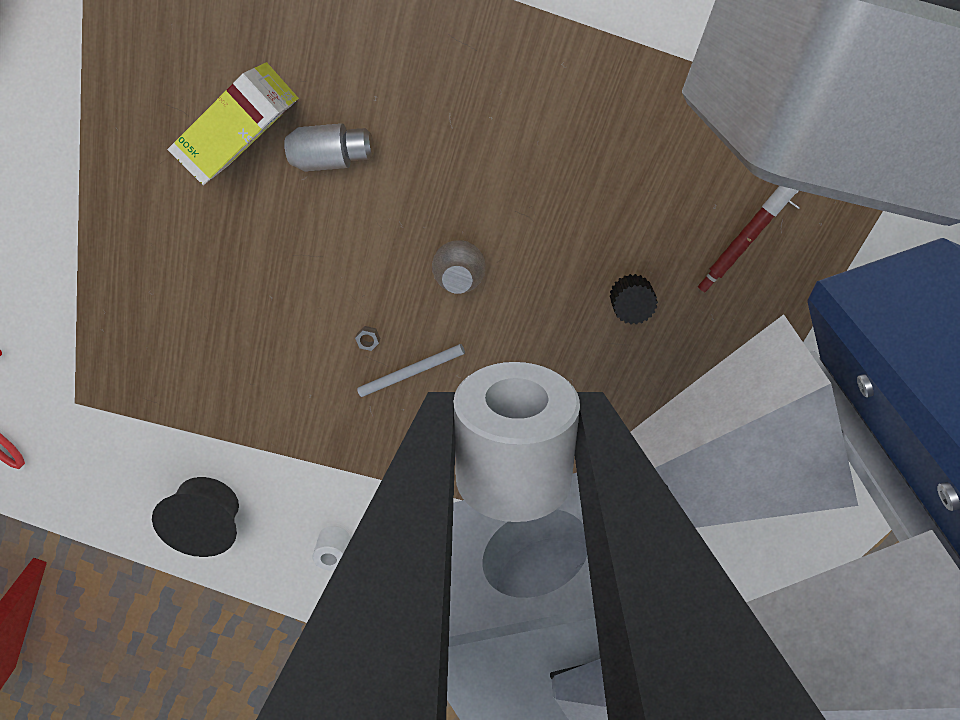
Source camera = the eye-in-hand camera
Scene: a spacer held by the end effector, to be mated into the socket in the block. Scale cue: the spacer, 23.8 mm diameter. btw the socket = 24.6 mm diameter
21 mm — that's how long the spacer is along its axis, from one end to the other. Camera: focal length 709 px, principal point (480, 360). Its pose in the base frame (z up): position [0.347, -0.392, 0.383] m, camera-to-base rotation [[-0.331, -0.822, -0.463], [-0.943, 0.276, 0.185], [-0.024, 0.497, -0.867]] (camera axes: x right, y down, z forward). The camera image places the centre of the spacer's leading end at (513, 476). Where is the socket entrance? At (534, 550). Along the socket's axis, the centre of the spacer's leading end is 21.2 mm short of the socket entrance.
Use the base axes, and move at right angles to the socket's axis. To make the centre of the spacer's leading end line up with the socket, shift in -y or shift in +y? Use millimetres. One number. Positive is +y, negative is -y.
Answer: +1.9

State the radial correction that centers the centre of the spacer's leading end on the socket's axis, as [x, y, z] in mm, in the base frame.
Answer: [0.0, 1.9, 0.9]

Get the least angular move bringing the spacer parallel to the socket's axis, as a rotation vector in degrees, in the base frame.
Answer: [-1, 4, 19]

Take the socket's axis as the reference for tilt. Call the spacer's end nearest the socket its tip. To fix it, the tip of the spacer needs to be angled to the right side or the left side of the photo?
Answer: It needs to be angled to the right side.

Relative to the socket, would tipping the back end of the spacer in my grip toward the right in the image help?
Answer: No

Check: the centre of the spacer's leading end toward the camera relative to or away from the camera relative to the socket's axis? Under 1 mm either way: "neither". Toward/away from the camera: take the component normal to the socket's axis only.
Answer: neither

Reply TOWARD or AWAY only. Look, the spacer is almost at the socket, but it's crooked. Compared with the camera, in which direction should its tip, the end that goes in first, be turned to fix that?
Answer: TOWARD

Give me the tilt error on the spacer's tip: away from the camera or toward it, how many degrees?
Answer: Away from the camera, 9°
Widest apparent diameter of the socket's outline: 111 px
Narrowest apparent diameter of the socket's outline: 83 px
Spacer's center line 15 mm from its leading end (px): (515, 422)
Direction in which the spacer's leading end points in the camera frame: [0.00, 0.80, 0.60]
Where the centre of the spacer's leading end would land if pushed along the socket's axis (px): (543, 545)
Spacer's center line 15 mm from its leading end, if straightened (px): (489, 422)
